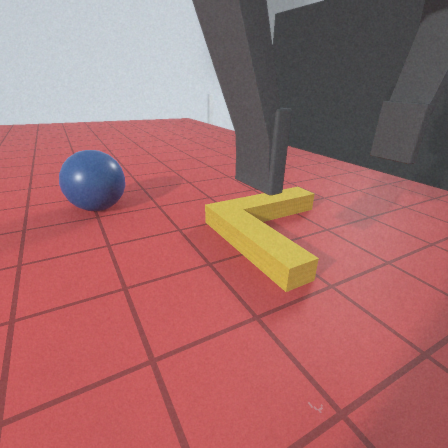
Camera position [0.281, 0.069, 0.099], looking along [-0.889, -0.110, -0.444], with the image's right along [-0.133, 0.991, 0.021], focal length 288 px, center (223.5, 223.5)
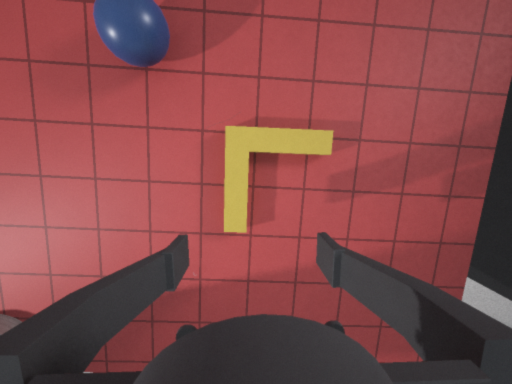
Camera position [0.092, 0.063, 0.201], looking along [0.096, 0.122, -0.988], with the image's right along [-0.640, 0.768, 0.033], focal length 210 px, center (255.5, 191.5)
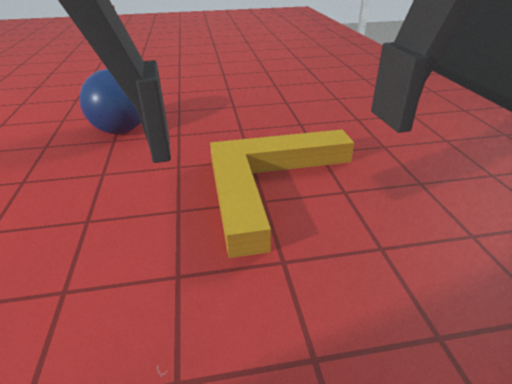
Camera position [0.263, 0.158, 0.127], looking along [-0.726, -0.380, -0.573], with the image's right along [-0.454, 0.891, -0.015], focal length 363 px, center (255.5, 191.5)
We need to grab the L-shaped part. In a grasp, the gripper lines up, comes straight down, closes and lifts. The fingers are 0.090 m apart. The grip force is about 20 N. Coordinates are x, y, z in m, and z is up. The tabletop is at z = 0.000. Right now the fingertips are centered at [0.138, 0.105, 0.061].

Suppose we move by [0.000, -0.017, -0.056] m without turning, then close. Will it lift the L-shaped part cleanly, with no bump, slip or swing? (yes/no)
yes

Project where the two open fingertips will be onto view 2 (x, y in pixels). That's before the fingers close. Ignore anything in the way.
[191, 214] and [285, 213]

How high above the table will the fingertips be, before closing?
0.005 m

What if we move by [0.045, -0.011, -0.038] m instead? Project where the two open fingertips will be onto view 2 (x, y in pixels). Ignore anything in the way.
[160, 261] and [260, 259]

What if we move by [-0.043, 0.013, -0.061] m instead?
[244, 199] and [335, 198]

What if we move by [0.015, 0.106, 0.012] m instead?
[292, 360] and [415, 356]

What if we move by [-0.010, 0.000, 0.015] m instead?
[191, 248] and [333, 246]
